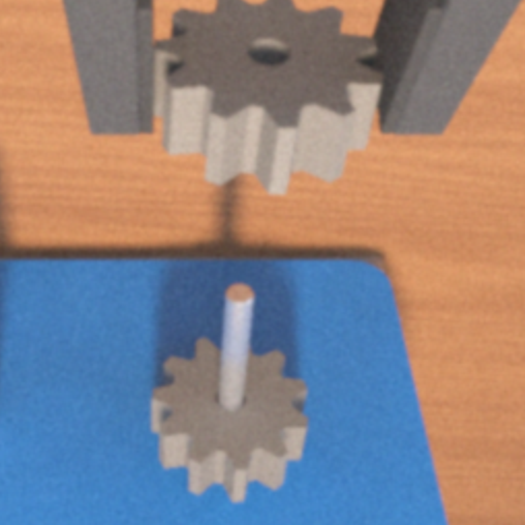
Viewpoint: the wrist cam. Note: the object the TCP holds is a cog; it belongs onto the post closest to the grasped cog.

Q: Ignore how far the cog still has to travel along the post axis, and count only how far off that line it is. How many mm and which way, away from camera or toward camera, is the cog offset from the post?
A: 3.0 mm toward the camera.
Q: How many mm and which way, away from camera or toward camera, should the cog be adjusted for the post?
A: 3.0 mm away from the camera.
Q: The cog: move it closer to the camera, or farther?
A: Farther
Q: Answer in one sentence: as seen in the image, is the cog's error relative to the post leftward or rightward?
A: Its error is rightward.
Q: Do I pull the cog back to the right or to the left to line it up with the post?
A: left
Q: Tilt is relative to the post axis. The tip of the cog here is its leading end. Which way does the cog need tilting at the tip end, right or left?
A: Right
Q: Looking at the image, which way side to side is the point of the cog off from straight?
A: Left
